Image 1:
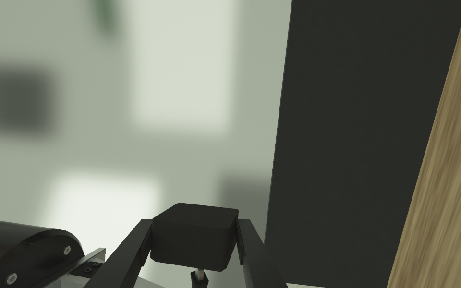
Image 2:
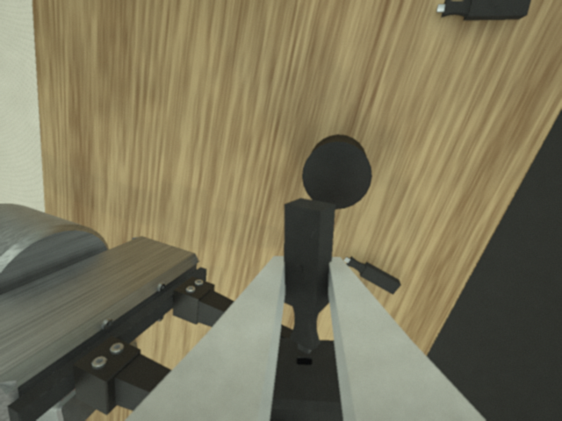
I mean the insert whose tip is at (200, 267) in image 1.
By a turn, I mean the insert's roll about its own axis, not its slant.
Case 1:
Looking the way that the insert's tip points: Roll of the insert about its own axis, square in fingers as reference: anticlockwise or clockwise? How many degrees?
clockwise, 32°

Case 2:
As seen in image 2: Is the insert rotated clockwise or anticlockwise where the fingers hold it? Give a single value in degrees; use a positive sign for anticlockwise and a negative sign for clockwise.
-32

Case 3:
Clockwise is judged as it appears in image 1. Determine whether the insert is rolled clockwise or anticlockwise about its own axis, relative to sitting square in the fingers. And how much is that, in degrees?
anticlockwise, 32°
